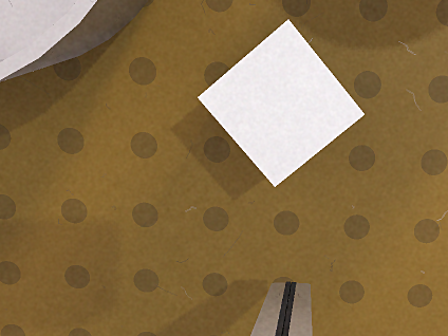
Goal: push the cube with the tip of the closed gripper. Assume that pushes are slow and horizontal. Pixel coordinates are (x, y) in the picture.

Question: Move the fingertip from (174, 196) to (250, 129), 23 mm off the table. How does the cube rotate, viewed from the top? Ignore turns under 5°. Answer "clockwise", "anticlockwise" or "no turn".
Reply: no turn
